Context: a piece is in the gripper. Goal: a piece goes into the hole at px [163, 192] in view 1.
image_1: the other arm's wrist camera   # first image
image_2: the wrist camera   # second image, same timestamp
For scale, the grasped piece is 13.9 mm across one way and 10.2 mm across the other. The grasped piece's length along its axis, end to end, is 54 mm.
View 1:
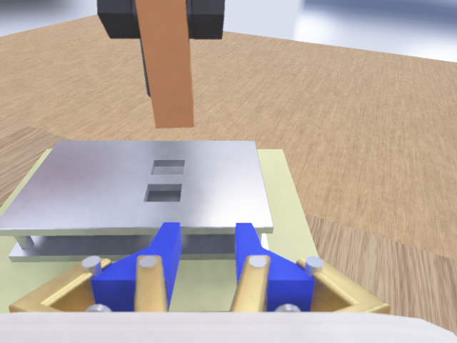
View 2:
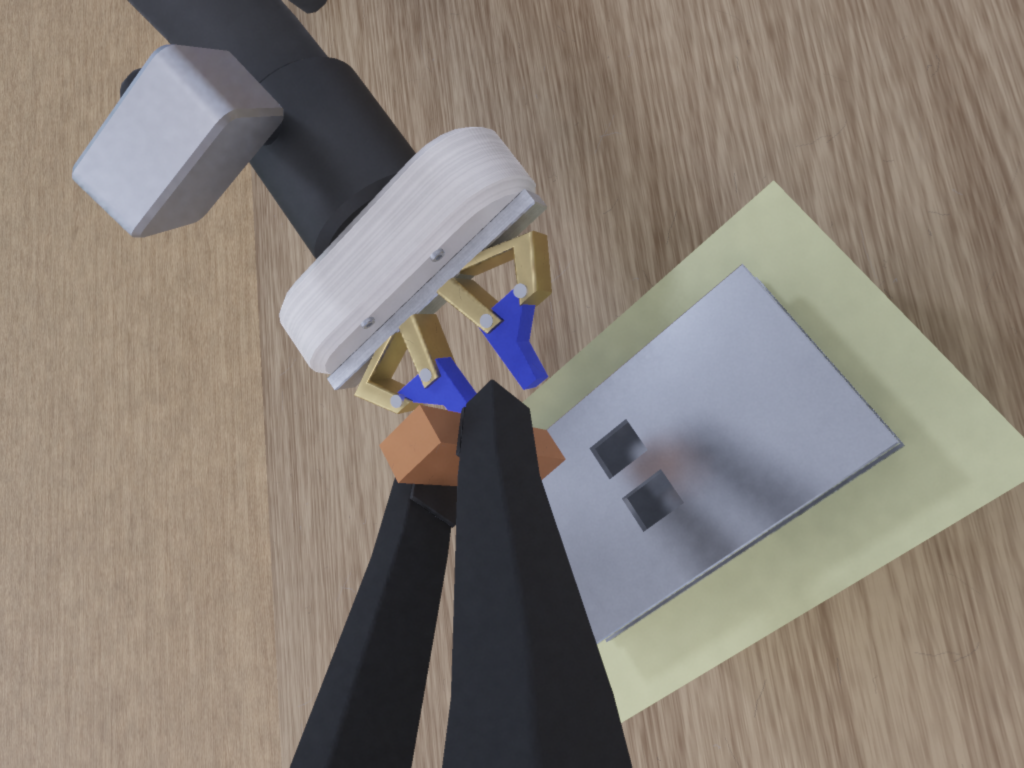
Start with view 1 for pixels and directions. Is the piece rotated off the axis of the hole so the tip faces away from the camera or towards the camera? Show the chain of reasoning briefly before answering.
Tip at (175, 120)
30 mm back along its center line: (166, 37)
If it were straight, that would be at (169, 36)
The difference has a component of 0.8 px towards the camera
At about 0.83 px/mm, that's 0.8 / 0.83 = 1.0 mm
Its tail end leans asin(1.0 / 30) = 2° that way, so its tip points away from the camera
Answer: Away
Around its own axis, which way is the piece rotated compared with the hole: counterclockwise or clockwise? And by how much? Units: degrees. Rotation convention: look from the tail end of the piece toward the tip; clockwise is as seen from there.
Counterclockwise, 2°
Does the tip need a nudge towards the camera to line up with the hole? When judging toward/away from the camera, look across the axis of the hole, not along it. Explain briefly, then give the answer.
View 1: tip at (175, 120), hole at (163, 192)
View 2: tip at (538, 460), hole at (617, 449)
Let g be the gap along the axis, d the offset away from view 1's camera, and s the offset to the right in view 1
s ≈ 8.0 mm
In view 1 it looks 26.1 mm out along the axis: 0.75 g + 0.66 d - 0.03 s = 26.1
In view 2 it looks 21.3 mm out along the axis: 0.41 g - 0.7 d + 0.58 s = 21.3
Solving: g = 37.0 mm, d = -2.1 mm
Answer: No
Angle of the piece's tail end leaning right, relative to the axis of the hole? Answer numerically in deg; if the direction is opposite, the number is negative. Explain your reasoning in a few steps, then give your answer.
Tip at (175, 120)
30 mm back along its center line: (166, 37)
If it were straight, that would be at (169, 36)
The difference has a component of 2.7 px left
At about 3.2 px/mm, that's 2.7 / 3.2 = 0.8 mm
Its tail end leans asin(0.8 / 30) = 2° that way, so its tip points right
Answer: -2
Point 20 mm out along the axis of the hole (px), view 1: (158, 156)
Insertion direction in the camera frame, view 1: [-0.02, 0.80, 0.60]
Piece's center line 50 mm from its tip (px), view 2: (420, 445)
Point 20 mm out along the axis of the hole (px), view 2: (589, 446)
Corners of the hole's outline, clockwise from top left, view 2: (589, 448), (626, 418), (647, 450), (609, 479)
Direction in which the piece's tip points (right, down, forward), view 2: [0.54, 0.15, 0.83]
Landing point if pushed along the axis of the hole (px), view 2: (597, 462)
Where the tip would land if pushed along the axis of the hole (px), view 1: (181, 193)
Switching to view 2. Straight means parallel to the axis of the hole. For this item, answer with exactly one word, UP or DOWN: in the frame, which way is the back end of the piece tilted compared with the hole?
UP
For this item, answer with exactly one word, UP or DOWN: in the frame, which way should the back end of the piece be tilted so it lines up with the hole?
DOWN
